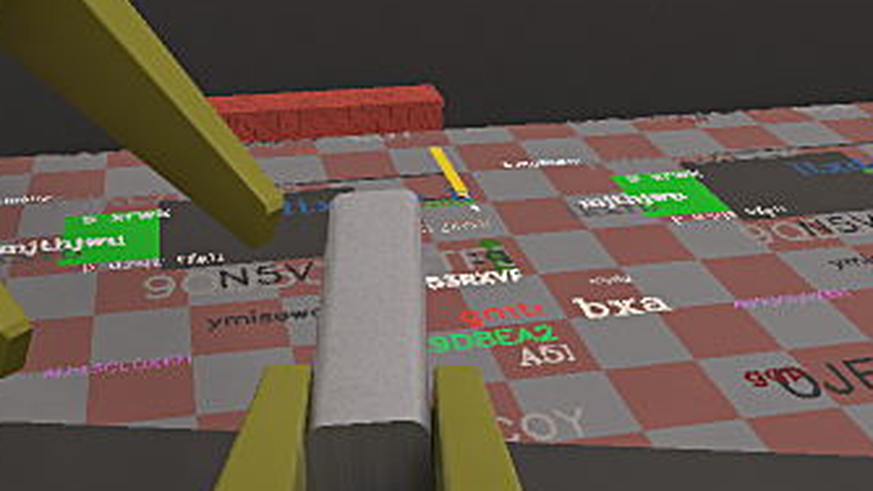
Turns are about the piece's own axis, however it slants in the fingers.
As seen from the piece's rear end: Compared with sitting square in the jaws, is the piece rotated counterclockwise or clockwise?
counterclockwise

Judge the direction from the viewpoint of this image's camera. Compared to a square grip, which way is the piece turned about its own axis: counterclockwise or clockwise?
counterclockwise

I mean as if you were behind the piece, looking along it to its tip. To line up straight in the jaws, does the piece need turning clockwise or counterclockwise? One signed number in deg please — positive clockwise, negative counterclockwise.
5.1

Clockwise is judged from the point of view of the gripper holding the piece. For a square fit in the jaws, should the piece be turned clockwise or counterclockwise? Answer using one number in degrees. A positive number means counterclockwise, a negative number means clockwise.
-5.1
